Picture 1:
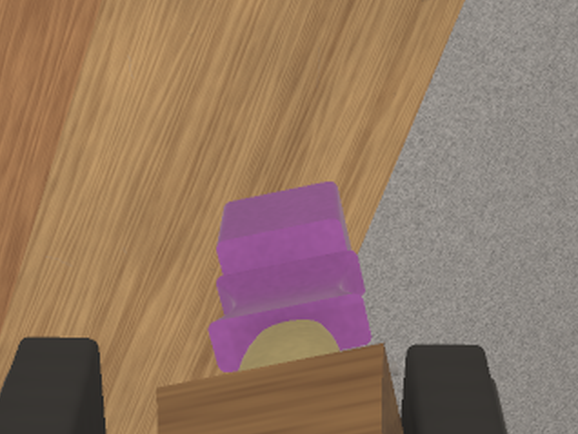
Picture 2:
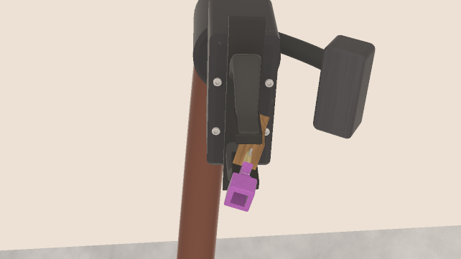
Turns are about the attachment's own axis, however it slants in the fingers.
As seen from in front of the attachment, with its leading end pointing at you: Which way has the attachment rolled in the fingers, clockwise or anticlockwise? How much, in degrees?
14° clockwise
